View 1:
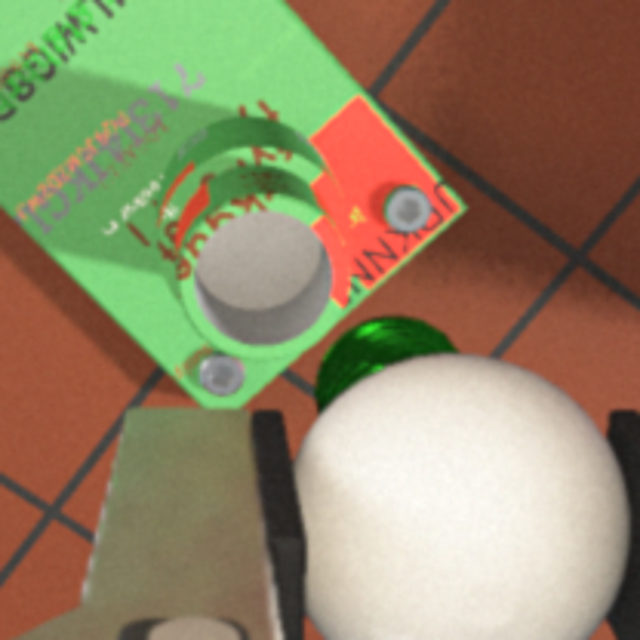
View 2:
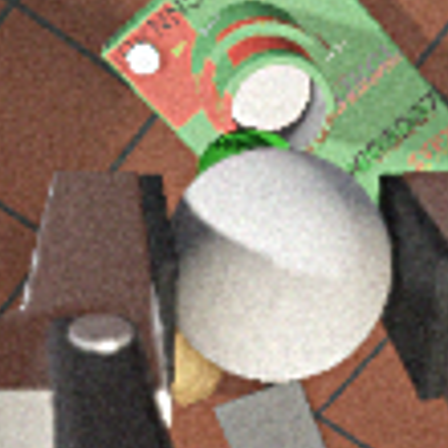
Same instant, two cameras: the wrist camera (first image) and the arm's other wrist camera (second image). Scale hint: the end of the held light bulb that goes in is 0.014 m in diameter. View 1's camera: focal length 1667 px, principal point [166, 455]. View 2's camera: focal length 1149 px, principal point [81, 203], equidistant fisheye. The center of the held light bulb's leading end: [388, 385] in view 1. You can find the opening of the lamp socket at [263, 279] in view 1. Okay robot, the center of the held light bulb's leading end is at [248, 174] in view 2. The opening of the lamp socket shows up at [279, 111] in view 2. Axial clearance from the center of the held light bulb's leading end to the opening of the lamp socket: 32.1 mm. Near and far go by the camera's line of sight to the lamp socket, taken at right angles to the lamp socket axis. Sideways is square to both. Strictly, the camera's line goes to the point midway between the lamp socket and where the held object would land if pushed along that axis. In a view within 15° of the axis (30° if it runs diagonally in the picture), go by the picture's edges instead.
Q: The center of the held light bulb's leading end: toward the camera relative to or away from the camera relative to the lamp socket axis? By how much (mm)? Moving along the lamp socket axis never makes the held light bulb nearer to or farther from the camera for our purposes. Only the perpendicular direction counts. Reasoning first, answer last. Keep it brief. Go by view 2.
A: View 2: leading end at [248, 174], lamp socket at [279, 111]
View 1: leading end at [388, 385], lamp socket at [263, 279]
Let g be the gap along the axis, d the offset away from view 2's camera, and s the offset to the right in view 2
s ≈ -7.9 mm
In view 2 it looks 5.4 mm out along the axis: 0.32 g + 0.94 d + 0.06 s = 5.4
In view 1 it looks 11.7 mm out along the axis: 0.28 g - 0.94 d + 0.21 s = 11.7
Solving: g = 32.1 mm, d = -4.7 mm
So: Toward, 4.7 mm

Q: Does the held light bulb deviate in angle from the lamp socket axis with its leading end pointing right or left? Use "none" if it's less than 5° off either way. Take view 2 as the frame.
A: none

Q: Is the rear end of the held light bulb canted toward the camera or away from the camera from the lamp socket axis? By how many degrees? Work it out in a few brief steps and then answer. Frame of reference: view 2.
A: Leading end at [248, 174]
30 mm back along its center line: [276, 265]
If it were straight, that would be at [283, 269]
The difference has a component of 6.2 px toward the camera
At about 8.37 px/mm, that's 6.2 / 8.37 = 0.7 mm
Its rear end leans asin(0.7 / 30) = 1° that way, so its leading end points away from the camera
So: Toward, 1°
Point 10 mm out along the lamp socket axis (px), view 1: [269, 306]
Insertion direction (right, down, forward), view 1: [-0.01, -0.37, 0.93]
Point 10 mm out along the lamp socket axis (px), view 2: [289, 130]
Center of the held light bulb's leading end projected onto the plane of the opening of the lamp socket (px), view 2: [222, 106]
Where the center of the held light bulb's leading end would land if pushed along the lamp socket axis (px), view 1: [349, 286]
